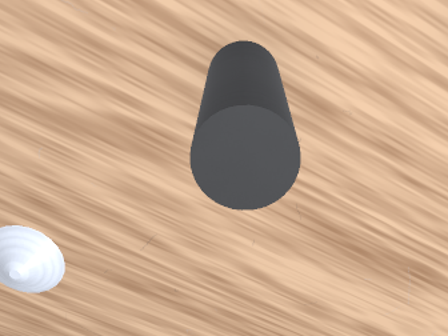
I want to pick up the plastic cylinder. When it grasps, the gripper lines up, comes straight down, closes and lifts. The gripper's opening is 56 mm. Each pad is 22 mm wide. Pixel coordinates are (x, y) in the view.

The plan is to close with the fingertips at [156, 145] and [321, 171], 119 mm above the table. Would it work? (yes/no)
no
